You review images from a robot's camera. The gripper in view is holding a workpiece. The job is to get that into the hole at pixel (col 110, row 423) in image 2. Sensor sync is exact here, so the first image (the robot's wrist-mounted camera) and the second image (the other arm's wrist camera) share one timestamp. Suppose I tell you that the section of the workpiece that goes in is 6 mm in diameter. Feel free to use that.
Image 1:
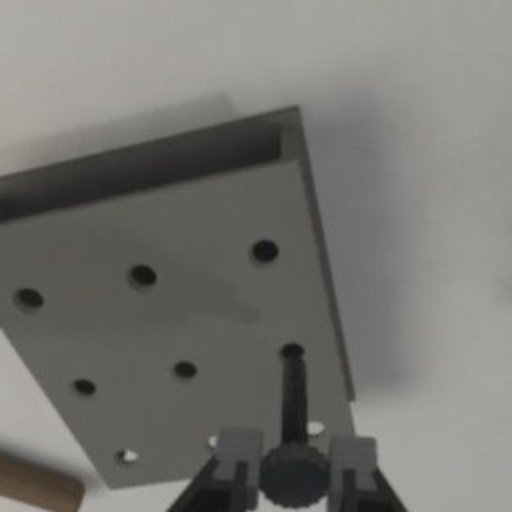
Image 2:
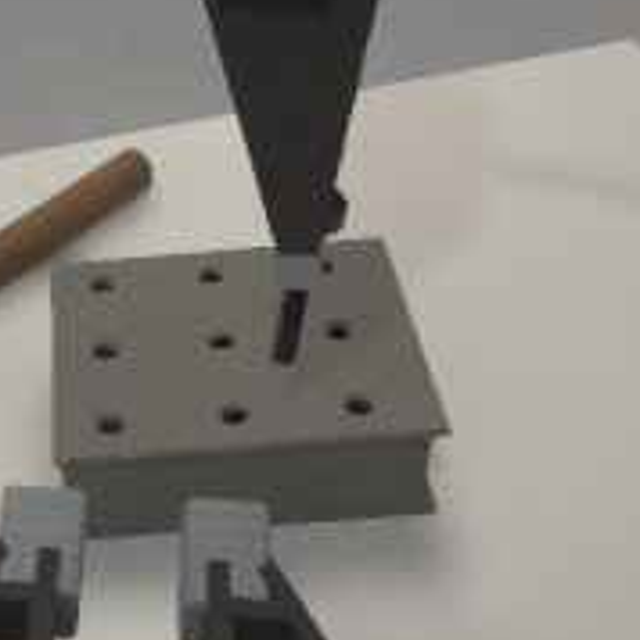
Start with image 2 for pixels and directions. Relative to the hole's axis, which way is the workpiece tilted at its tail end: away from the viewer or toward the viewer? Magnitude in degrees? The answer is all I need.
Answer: 1 degree toward

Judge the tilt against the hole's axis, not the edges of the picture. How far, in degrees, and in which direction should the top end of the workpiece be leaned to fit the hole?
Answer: 7° to the left

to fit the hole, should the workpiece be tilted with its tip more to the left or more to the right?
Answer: right
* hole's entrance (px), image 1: [313, 431]
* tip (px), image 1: [294, 365]
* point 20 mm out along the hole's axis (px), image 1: [314, 481]
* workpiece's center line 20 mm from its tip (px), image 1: [294, 415]
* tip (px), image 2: [282, 358]
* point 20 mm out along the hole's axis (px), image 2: [104, 359]
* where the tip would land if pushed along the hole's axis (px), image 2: [280, 417]
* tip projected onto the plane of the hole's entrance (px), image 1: [294, 320]
